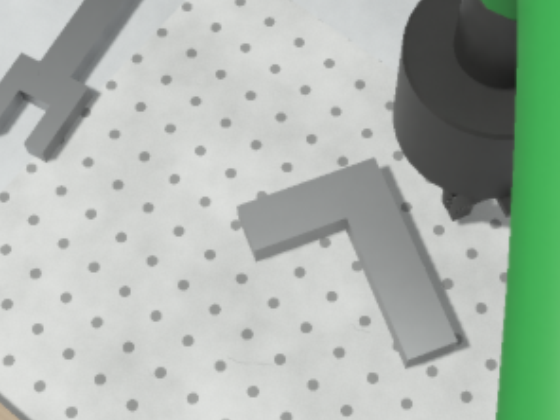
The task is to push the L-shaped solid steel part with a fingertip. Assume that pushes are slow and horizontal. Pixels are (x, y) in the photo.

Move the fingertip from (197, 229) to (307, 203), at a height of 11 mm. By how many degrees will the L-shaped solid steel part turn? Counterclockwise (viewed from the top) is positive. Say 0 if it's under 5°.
-15

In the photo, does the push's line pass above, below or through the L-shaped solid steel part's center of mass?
Above it

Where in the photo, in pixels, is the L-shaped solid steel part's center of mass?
(358, 247)

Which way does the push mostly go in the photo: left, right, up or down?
right
